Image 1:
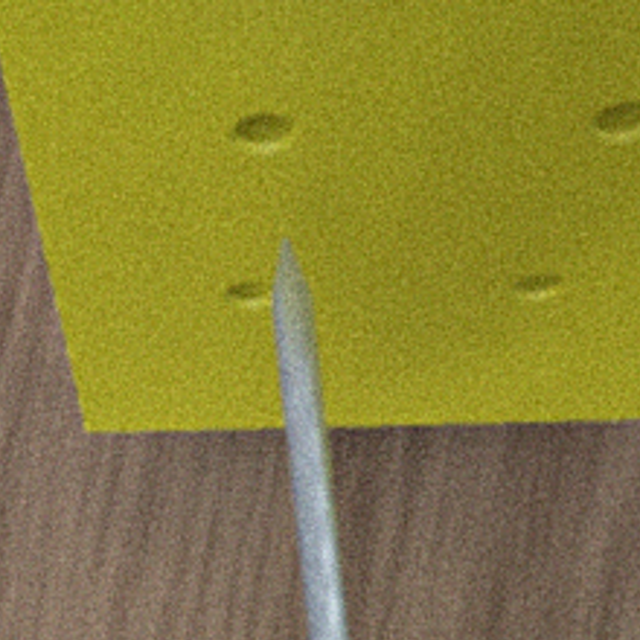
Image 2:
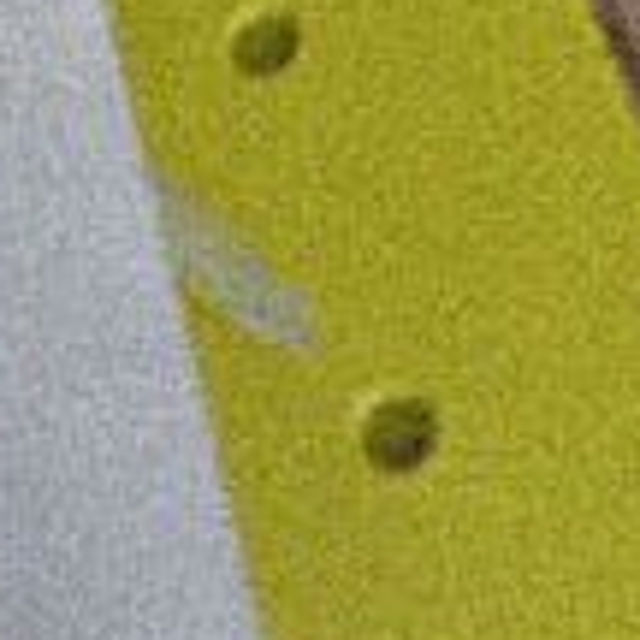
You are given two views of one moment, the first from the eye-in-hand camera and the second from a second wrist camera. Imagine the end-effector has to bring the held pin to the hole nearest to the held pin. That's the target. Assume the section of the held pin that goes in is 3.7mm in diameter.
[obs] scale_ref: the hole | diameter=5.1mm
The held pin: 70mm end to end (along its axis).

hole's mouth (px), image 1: (263, 134)
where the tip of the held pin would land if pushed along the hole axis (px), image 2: (349, 391)
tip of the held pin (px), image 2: (314, 347)
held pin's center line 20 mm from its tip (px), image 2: (183, 232)
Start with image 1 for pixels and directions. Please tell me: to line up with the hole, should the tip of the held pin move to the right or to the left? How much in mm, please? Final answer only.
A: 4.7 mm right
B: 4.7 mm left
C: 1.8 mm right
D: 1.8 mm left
D
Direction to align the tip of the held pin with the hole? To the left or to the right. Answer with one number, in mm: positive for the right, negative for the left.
-1.8
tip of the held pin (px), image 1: (285, 239)
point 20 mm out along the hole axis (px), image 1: (266, 355)
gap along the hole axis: 7.8 mm
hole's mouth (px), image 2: (394, 429)
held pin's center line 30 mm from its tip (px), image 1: (320, 562)
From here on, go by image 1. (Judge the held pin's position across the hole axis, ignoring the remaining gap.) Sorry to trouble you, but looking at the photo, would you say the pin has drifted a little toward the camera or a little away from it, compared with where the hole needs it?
away
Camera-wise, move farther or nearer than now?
Nearer
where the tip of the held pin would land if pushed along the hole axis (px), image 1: (284, 156)
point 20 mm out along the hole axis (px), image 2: (300, 312)
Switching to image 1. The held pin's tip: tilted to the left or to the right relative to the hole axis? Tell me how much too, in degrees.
left, 5°
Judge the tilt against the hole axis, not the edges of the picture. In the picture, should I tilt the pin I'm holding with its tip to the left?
No
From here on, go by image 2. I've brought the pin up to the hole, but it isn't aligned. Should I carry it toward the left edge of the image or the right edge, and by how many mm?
The right edge, 2.7 mm
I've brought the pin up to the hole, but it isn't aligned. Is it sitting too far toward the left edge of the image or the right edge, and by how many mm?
The left edge, 2.7 mm
